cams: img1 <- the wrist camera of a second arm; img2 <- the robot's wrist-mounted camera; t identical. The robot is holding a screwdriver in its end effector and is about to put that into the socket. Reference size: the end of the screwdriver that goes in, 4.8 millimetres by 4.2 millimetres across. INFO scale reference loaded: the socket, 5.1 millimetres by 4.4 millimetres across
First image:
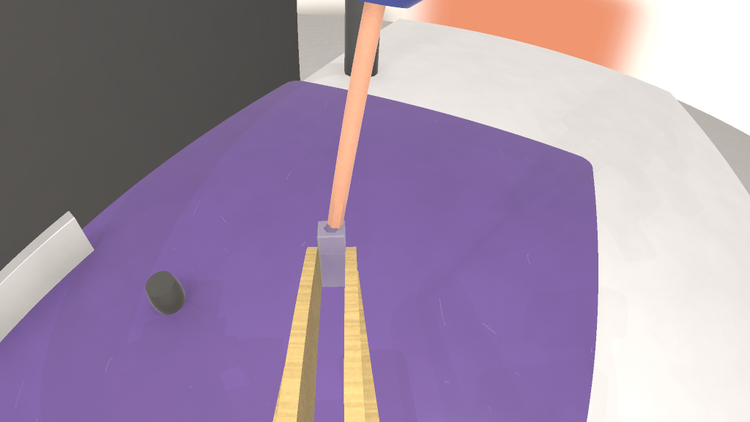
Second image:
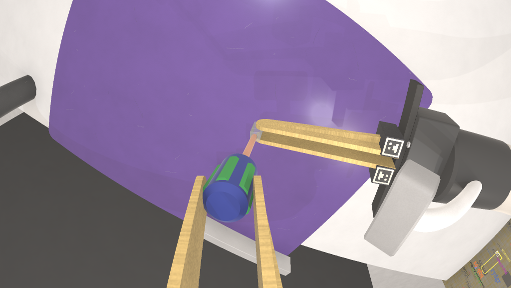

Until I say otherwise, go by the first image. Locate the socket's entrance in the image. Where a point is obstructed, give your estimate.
[331, 228]
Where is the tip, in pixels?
[335, 224]
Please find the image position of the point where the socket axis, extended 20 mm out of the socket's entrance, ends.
[328, 173]
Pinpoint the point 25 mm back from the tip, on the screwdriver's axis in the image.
[346, 154]
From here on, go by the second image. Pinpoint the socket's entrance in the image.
[254, 136]
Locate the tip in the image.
[254, 136]
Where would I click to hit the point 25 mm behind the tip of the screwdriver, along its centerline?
[250, 146]
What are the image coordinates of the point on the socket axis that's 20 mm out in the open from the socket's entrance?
[250, 148]
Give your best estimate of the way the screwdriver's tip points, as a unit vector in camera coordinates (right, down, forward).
[0.11, -0.32, 0.94]
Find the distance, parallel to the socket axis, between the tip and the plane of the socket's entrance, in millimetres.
1.5 mm
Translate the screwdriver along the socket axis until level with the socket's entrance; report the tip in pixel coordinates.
[254, 135]
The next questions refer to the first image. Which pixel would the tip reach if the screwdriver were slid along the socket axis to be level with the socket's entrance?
[335, 227]
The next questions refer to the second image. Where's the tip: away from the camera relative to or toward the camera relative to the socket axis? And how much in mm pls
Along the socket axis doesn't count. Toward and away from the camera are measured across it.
toward, 1.2 mm
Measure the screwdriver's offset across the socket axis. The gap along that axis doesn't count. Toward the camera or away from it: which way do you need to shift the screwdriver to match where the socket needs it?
Away
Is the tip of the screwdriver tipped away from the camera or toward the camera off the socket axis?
away
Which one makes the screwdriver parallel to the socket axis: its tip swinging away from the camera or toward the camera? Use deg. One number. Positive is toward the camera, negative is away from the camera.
9
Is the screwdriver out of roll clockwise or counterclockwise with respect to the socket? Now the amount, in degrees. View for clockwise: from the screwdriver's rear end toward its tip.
counterclockwise, 1°
